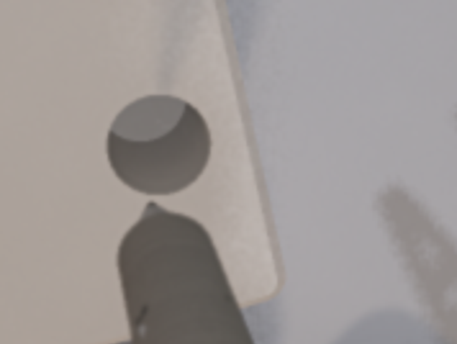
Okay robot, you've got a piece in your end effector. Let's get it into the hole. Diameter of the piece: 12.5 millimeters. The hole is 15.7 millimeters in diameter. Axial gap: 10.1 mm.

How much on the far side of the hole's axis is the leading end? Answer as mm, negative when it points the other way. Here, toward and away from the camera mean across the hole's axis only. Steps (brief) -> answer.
Leading end at (150, 205), hole at (159, 145)
Gap along the axis ≈ 10.1 mm
Pushed straight in, it lands at (144, 183)
Its miss has a component of 30.8 px away from the camera
Scale that way ≈ 6.39 px/mm
Offset = 30.8 / 6.39 = 4.8 mm
Answer: 4.8
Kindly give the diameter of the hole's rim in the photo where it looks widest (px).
105
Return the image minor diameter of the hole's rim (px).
100
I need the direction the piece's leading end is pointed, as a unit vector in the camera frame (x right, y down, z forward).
[-0.21, -0.40, 0.89]
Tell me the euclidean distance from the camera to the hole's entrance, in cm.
16.7 cm
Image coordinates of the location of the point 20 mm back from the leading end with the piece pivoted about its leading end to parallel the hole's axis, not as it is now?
(166, 257)
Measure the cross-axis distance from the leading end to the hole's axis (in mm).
6.2
